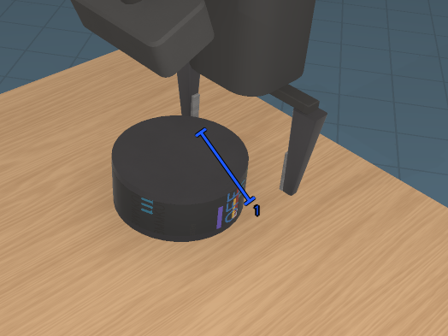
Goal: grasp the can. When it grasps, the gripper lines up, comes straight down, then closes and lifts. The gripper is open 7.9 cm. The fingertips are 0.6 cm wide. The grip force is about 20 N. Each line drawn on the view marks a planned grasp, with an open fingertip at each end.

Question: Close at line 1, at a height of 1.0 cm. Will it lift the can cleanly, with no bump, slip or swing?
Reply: No
